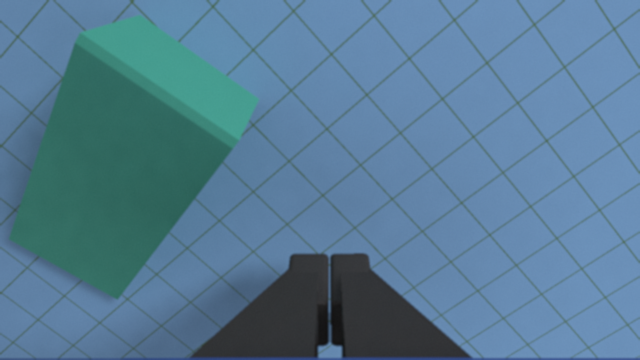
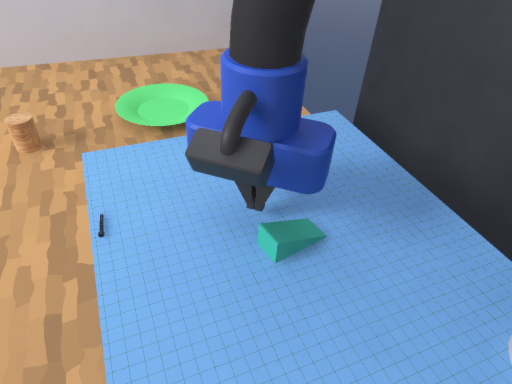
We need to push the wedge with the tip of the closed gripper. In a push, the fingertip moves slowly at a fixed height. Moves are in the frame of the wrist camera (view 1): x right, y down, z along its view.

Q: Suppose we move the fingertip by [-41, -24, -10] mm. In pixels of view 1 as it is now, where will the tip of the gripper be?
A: [139, 171]

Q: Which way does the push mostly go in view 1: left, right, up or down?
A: left

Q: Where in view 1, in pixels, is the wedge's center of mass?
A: [133, 156]

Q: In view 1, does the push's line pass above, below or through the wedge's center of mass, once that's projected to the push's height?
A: Through it

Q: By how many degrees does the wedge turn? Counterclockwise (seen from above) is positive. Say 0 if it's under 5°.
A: 0
